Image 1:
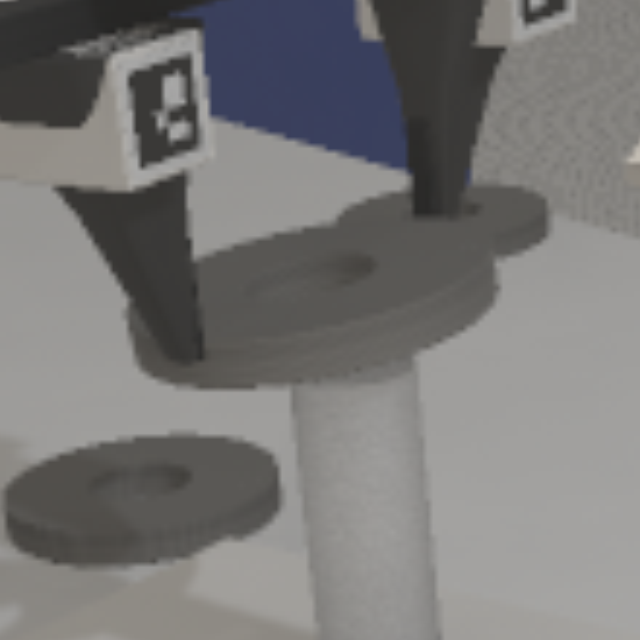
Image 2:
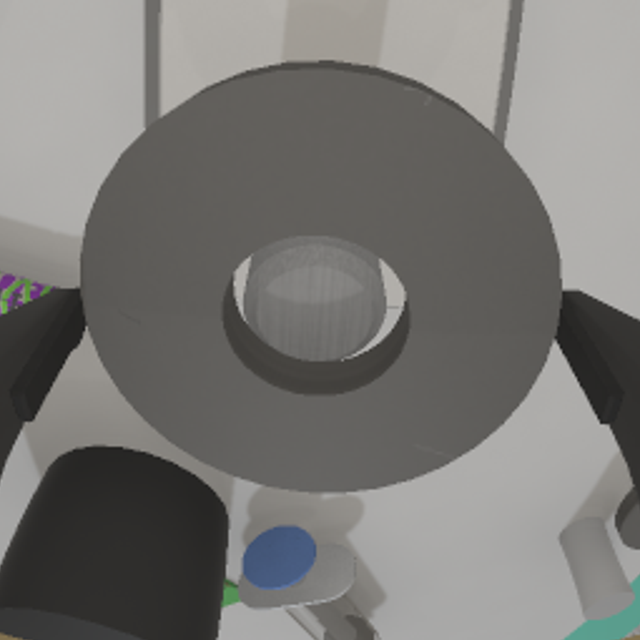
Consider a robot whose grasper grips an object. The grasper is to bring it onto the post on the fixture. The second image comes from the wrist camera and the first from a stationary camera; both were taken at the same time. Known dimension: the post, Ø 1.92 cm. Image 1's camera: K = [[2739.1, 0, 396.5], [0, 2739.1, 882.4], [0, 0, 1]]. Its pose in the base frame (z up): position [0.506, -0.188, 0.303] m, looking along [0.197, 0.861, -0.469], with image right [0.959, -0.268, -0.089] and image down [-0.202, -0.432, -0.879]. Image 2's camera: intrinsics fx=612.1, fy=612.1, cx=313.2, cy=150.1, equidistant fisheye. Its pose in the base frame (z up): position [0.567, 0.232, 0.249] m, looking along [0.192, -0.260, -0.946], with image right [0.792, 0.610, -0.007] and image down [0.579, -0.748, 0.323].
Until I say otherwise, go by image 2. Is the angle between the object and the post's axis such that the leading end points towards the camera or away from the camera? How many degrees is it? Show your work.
If it were straight, the object would be seen about 32° from end-on
It's seen about 28° from end-on
Its tail end leans 32 - 28 = 4° towards the camera, so its leading end points away from the camera
Final answer: 4° away
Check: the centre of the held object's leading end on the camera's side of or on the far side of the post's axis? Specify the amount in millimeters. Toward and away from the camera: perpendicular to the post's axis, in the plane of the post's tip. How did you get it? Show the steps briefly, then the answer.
Image 2: leading end at (319, 291), post at (314, 316)
Image 1: leading end at (317, 323), post at (350, 353)
Let g be the gap along the axis, d the offset away from image 2's camera, and s the offset to the right in image 2
s ≈ 0.6 mm
In image 2 it looks -3.1 mm out along the axis: 0.56 g + 0.83 d - 0.01 s = -3.1
In image 1 it looks 5.0 mm out along the axis: 0.96 g - 0.19 d + 0.23 s = 5.0
Solving: g = 3.8 mm, d = -6.3 mm
Final answer: 6.3 mm to the camera's side
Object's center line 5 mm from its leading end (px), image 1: (310, 290)
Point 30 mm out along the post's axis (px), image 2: (312, 497)
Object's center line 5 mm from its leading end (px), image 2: (316, 312)
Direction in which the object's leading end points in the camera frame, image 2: [0.07, -0.26, 0.96]
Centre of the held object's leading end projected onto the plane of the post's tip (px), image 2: (319, 275)
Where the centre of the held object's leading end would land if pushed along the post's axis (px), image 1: (319, 348)
